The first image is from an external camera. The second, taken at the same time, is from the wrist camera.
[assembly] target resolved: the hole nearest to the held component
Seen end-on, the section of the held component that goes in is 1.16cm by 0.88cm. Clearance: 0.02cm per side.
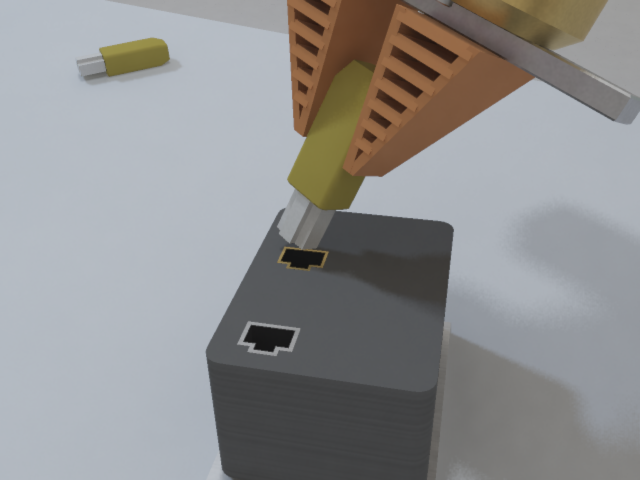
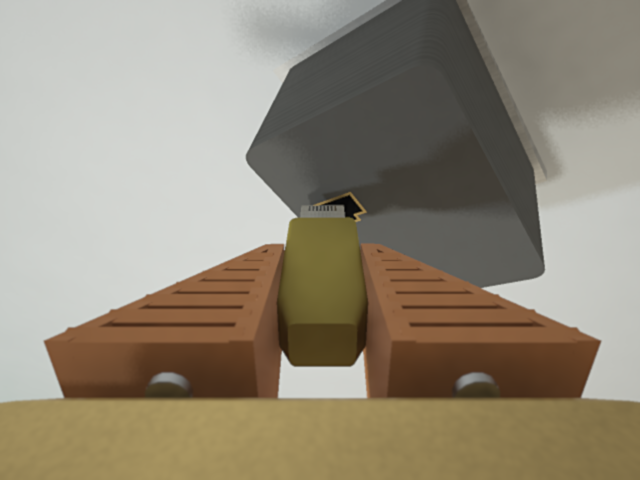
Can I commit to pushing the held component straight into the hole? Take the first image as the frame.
No. Swing the held component's tail end 26 degrees left and 6 degrees towards the camera, pivoting on its tip. Twist it 33 degrees counterclockwise, as seen from its tail end. Shift the held component 1.8 mm right and 3.5 mm towards the camera. Then guide it straight in.
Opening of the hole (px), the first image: (303, 257)
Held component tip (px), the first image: (296, 238)
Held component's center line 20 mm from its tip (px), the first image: (324, 180)
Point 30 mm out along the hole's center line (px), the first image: (300, 165)
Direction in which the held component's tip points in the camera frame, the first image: [-0.41, 0.82, 0.40]
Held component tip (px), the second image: (322, 216)
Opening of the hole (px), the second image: (338, 208)
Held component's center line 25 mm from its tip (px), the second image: (322, 261)
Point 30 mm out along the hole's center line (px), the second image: (314, 296)
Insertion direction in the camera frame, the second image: [0.22, -0.75, 0.62]
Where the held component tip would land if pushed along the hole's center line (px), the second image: (325, 204)
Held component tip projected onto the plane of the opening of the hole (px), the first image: (296, 250)
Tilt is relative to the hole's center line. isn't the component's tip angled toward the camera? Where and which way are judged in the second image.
no
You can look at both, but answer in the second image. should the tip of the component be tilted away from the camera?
no
